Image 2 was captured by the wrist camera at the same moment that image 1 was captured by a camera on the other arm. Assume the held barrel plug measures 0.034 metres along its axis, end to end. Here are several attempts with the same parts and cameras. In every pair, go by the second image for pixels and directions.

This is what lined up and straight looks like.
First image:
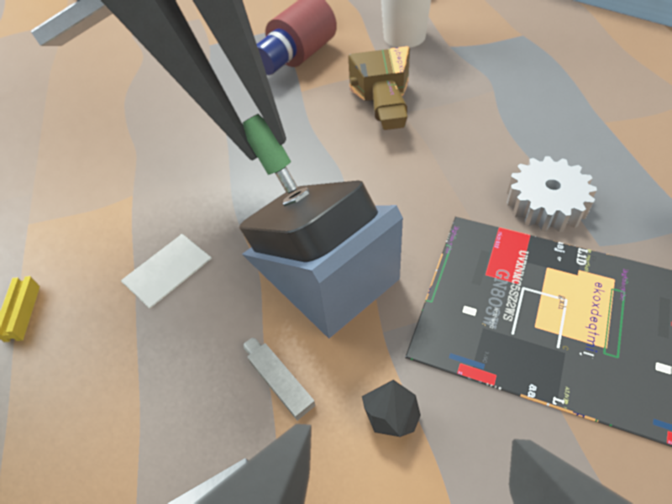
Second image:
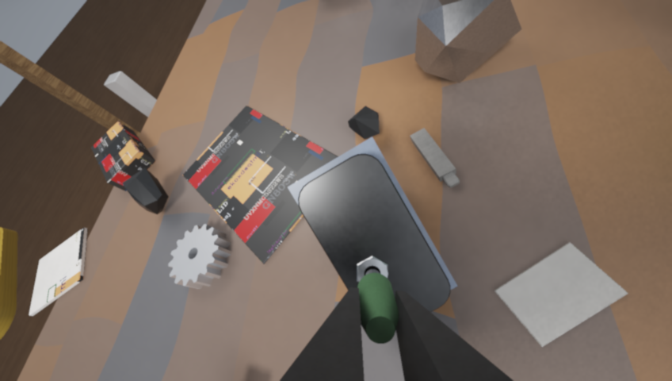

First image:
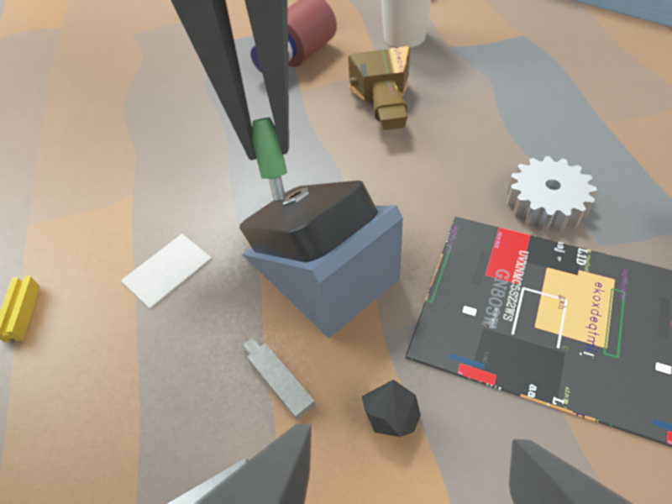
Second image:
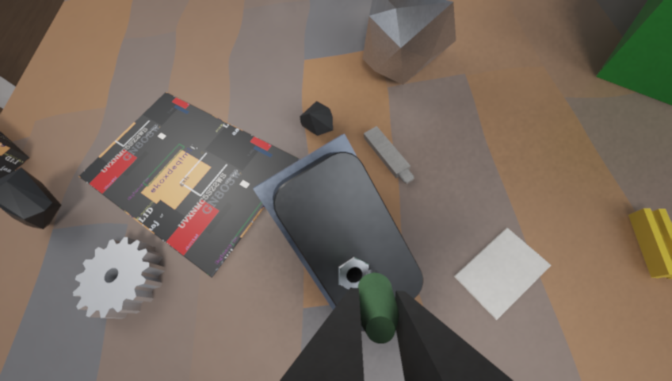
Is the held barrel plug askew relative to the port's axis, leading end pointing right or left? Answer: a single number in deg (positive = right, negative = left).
18

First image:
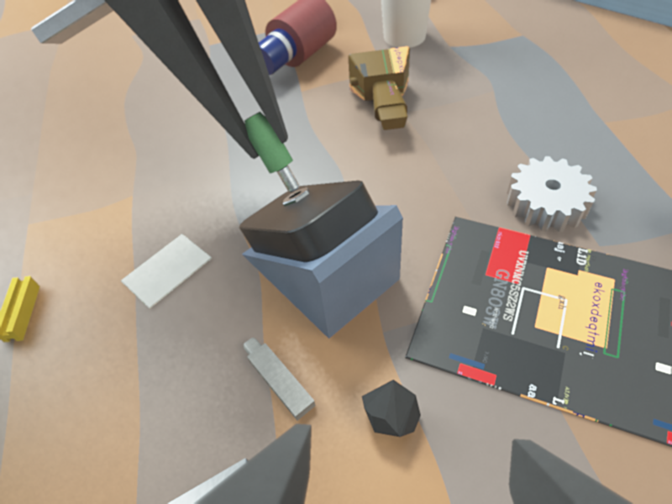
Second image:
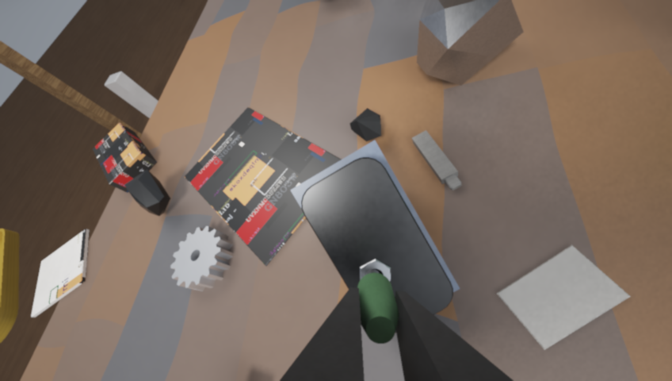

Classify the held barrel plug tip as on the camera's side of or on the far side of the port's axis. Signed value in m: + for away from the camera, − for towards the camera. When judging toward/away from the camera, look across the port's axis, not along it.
-0.0014

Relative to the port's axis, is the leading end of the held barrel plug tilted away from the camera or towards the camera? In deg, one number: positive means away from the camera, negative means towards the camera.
0

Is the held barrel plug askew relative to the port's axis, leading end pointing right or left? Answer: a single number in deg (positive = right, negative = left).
0

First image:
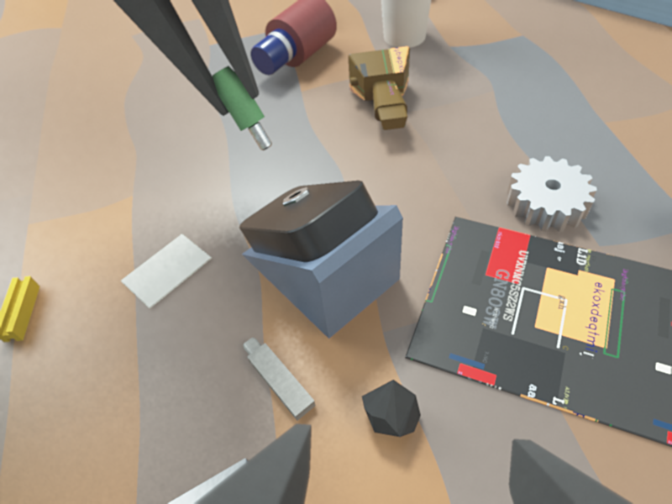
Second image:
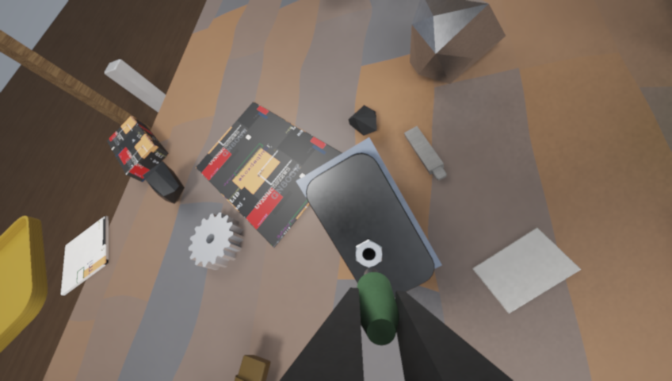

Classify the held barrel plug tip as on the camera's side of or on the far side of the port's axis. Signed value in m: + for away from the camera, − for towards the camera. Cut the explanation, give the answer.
-0.0011

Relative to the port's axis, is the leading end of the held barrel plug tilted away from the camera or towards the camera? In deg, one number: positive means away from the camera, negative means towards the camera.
0

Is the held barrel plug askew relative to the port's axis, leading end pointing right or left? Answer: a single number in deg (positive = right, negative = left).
-1

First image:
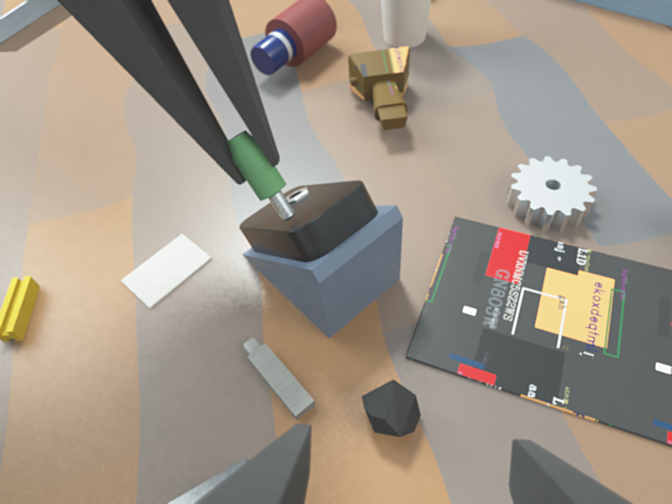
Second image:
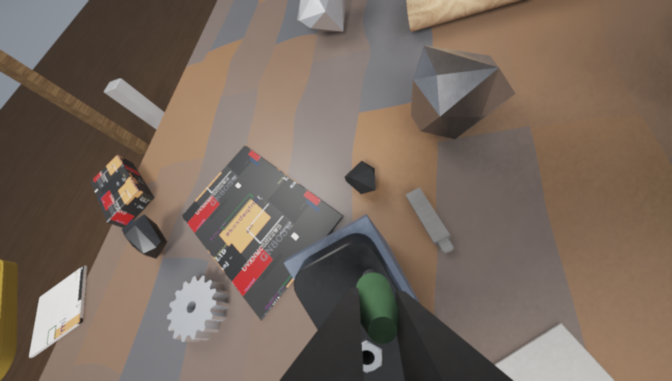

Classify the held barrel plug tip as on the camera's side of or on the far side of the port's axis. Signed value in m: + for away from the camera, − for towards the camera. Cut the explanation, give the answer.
-0.0323

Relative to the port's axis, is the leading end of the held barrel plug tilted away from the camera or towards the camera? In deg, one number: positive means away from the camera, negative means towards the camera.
0

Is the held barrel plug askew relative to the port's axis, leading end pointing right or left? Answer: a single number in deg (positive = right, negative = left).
-3
